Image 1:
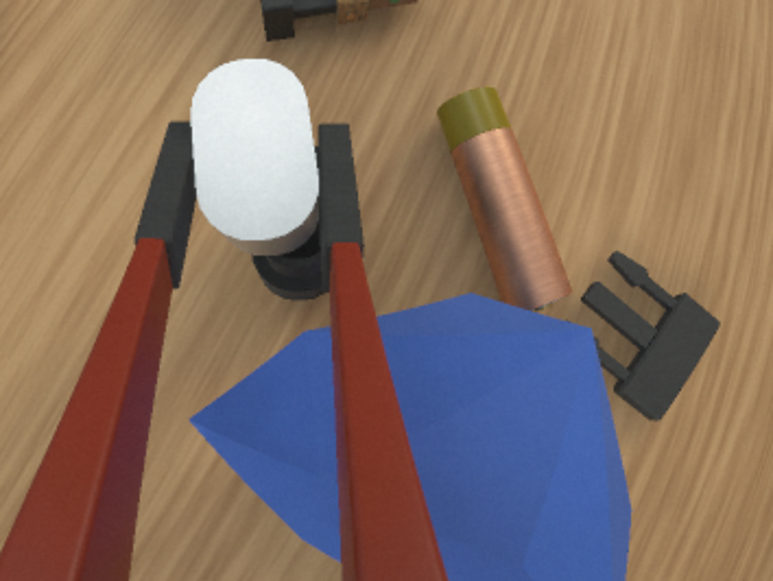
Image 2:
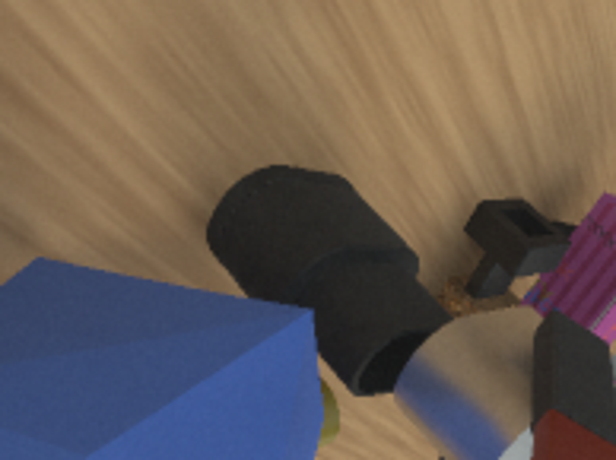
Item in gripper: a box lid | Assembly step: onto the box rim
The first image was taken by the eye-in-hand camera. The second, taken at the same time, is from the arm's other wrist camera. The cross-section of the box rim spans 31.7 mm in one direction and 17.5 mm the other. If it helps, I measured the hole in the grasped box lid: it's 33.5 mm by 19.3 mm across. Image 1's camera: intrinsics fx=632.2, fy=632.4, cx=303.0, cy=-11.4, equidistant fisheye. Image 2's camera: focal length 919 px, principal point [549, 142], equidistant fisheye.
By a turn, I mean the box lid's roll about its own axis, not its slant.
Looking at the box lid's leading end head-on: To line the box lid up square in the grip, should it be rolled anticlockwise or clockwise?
anticlockwise
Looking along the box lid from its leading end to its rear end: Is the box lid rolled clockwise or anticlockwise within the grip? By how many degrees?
7° clockwise
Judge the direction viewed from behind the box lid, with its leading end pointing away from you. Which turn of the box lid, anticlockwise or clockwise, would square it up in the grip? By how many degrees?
7° clockwise
